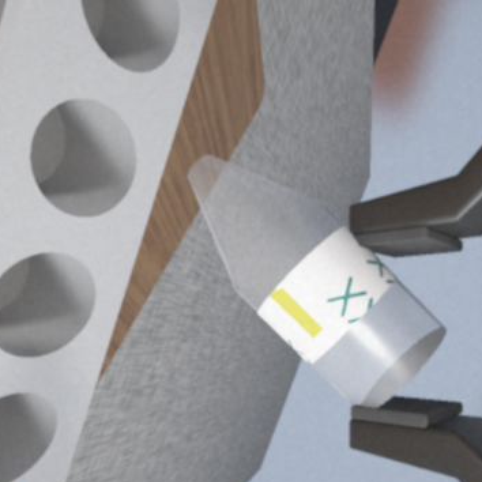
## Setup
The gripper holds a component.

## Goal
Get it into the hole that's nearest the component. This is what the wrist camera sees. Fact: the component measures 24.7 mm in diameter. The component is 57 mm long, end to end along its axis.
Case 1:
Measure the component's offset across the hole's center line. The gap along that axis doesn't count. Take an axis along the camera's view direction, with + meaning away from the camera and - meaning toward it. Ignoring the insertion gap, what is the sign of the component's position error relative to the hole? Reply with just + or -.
-

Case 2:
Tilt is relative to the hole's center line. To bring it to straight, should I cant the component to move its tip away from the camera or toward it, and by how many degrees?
Tip away from the camera, 18°

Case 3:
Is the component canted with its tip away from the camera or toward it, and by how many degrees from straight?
Tip toward the camera, 18°

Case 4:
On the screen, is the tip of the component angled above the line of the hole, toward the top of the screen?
Yes

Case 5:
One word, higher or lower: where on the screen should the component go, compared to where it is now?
lower

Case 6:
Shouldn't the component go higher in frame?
No
